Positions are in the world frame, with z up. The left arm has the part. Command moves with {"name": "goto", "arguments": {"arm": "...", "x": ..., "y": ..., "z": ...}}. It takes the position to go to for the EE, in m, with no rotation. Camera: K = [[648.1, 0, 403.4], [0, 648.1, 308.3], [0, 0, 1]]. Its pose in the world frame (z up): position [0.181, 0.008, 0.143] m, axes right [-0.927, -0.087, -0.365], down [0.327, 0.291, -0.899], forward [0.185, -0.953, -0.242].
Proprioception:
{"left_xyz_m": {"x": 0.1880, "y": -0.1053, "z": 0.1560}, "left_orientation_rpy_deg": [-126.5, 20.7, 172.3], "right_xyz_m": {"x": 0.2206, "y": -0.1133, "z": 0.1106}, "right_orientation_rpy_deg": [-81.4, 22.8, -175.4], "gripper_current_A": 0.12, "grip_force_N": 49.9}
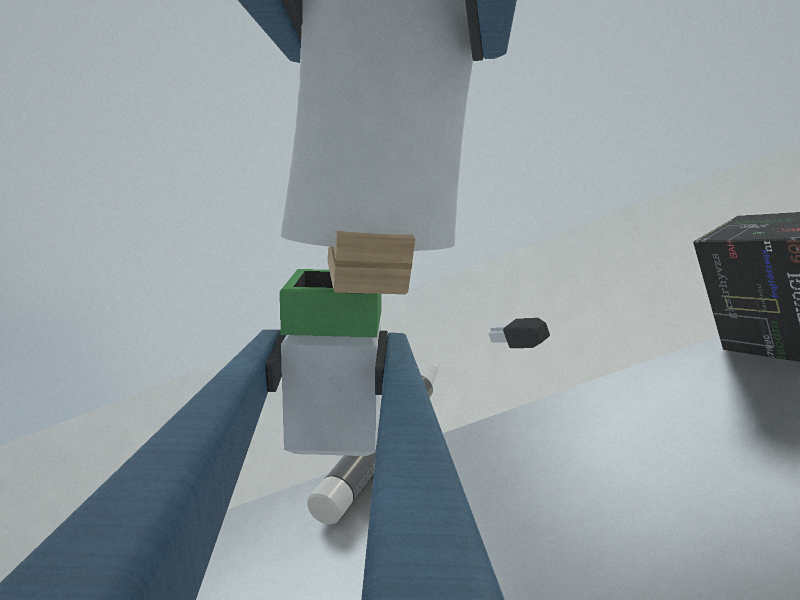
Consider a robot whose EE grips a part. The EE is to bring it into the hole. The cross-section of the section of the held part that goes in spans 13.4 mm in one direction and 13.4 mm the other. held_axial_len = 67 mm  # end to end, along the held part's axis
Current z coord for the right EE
0.1106

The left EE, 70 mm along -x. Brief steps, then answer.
Now at {"x": 0.1880, "y": -0.1053, "z": 0.1560}
Move by {"x": -0.0700, "y": 0.0000, "z": 0.0000}
x: 0.1880 - 0.0700 = 0.1180
y: -0.1053 + 0.0000 = -0.1053
z: 0.1560 + 0.0000 = 0.1560
So: {"name": "goto", "arguments": {"arm": "left", "x": 0.1180, "y": -0.1053, "z": 0.1560}}

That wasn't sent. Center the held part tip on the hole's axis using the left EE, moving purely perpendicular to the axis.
{"name": "goto", "arguments": {"arm": "left", "x": 0.1946, "y": -0.1109, "z": 0.1586}}
